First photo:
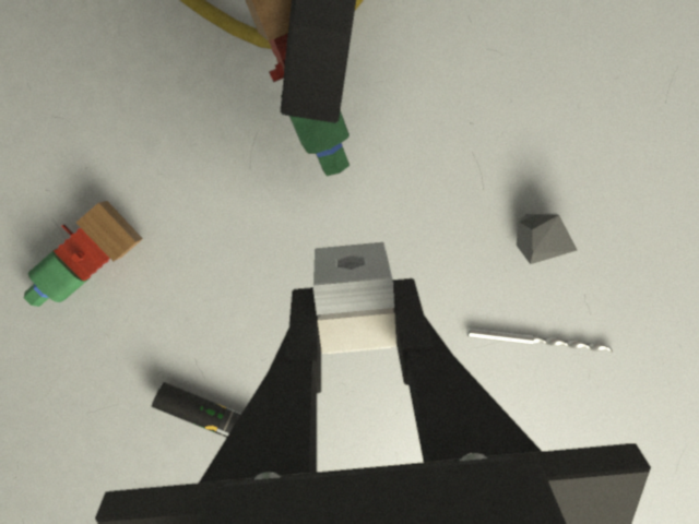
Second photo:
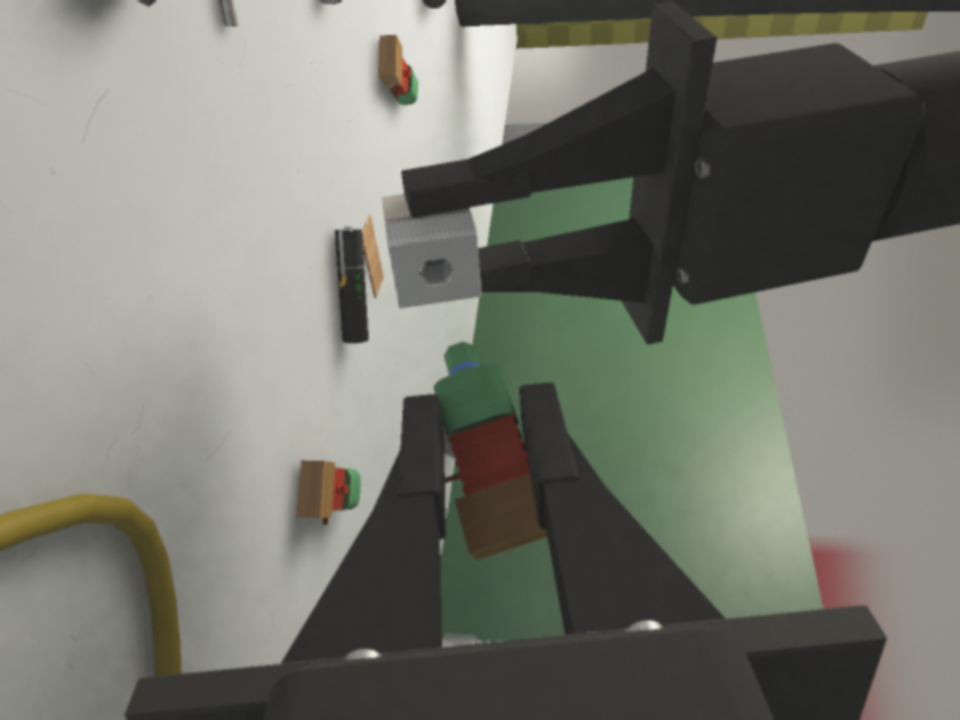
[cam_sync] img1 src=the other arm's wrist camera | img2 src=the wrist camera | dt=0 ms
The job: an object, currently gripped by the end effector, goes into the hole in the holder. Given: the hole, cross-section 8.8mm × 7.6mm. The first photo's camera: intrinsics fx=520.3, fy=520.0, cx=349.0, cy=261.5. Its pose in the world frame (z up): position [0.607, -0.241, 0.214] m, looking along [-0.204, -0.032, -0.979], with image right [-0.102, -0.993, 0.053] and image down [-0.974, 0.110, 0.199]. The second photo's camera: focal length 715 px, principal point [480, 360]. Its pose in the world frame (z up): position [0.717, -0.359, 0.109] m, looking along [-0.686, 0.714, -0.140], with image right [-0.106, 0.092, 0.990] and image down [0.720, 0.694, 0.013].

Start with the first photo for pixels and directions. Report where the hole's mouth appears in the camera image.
[350, 261]

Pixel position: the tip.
[336, 168]

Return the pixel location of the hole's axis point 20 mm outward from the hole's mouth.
[344, 193]

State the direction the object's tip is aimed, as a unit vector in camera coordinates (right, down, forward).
[0.34, 0.78, 0.53]

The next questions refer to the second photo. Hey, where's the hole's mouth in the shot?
[436, 272]

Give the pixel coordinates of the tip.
[458, 349]

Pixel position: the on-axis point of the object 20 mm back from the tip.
[482, 427]

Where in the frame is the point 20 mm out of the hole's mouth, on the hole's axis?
[447, 325]

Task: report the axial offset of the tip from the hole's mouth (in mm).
27.3 mm

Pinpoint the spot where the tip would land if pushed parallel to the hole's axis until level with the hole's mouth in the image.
[443, 276]

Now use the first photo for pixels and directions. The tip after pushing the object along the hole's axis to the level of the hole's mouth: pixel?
[346, 264]

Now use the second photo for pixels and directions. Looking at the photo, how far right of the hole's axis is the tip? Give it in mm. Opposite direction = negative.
1.5

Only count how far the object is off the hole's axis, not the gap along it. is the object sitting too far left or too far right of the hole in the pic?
too far right

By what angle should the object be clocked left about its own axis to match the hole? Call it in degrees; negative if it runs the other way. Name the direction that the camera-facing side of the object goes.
-12

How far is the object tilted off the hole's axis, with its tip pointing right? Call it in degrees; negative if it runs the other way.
-5

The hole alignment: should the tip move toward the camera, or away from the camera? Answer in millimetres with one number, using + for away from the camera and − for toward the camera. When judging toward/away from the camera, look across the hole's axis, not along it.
-1.5

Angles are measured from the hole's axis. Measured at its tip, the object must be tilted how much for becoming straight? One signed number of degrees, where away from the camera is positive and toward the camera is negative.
+16°

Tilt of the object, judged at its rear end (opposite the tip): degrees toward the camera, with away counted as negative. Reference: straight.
-16°
